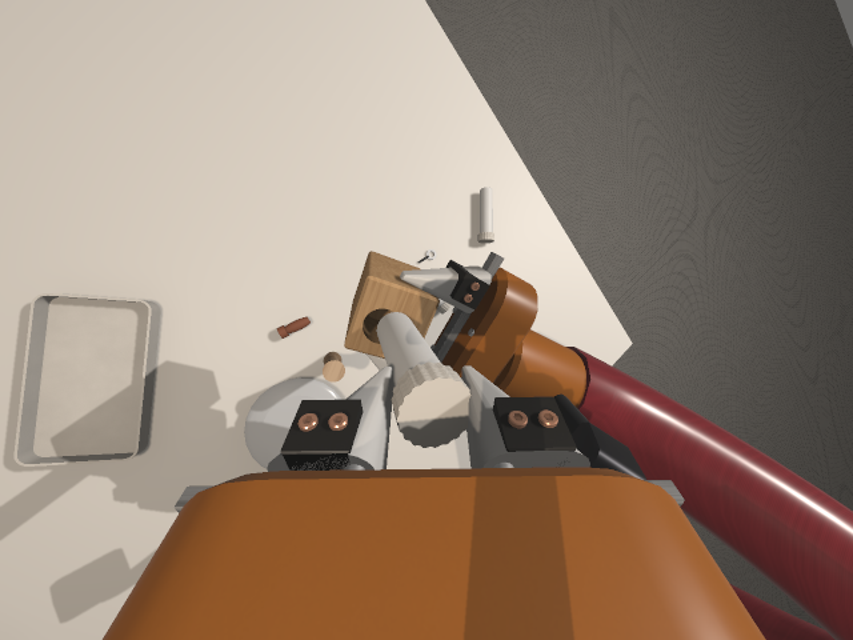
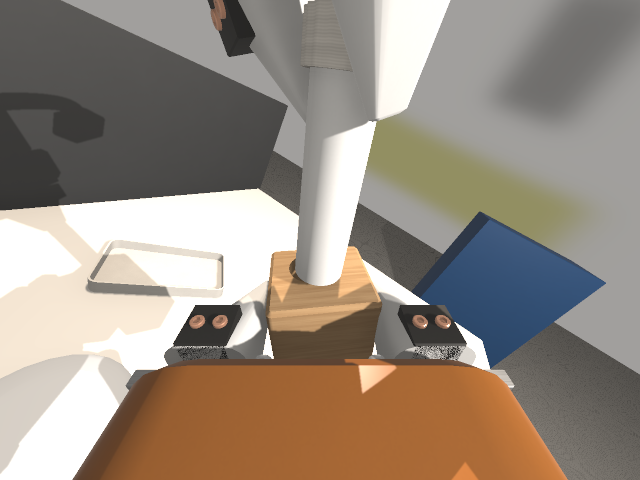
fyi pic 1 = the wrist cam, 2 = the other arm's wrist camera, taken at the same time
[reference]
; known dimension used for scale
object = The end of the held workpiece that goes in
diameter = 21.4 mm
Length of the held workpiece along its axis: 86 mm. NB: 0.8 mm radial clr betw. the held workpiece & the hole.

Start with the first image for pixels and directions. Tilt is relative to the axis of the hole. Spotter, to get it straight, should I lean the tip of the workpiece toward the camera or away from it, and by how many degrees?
Toward the camera, 4°
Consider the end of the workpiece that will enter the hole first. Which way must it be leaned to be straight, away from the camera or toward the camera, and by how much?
Toward the camera, 4°
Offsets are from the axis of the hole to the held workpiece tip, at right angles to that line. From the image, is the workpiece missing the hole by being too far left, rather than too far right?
No
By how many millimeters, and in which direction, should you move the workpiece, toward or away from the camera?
1.0 mm toward the camera
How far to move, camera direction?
1.0 mm toward the camera.
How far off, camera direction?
1.0 mm too far from the camera.
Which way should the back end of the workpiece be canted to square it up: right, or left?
It should be canted left.
